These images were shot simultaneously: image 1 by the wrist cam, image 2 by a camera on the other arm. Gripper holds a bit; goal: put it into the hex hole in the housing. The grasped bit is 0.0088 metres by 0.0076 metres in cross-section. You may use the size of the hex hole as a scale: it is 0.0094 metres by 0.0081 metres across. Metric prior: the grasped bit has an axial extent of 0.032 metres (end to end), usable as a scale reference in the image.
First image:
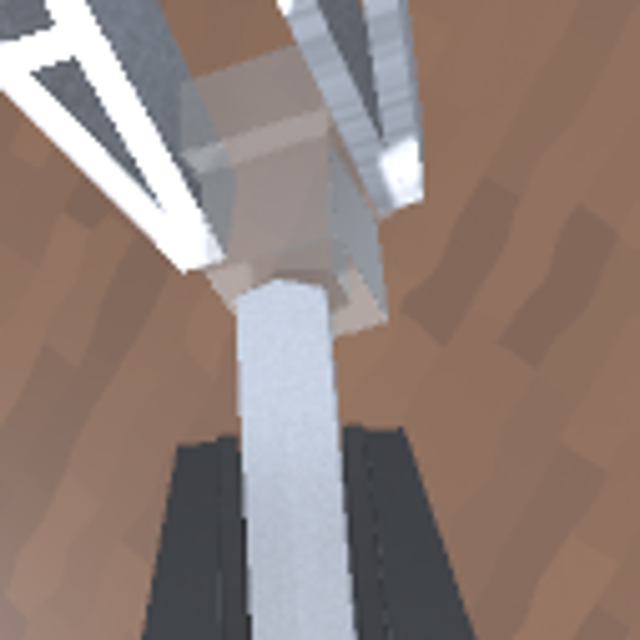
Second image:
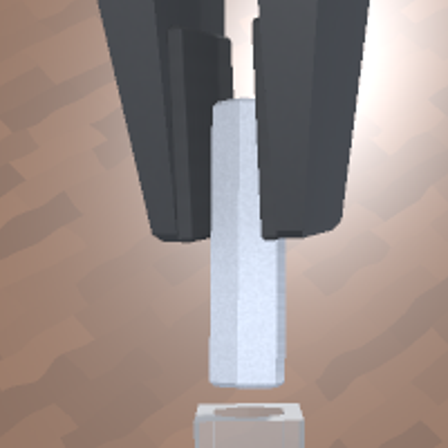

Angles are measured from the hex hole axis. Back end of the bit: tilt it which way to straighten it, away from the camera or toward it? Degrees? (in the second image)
Toward the camera, 4.3°

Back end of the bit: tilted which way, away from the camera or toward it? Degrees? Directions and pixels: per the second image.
Away from the camera, 4.3°

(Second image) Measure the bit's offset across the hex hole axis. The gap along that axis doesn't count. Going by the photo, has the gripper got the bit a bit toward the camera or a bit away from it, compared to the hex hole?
A bit toward the camera, 4 mm.

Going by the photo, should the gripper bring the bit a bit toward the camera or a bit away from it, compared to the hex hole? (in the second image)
A bit away from the camera, 4 mm.

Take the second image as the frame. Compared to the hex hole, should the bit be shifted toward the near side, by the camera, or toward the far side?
Toward the far side, 4 mm.

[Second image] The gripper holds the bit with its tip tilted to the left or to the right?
The tip is tilted to the left.
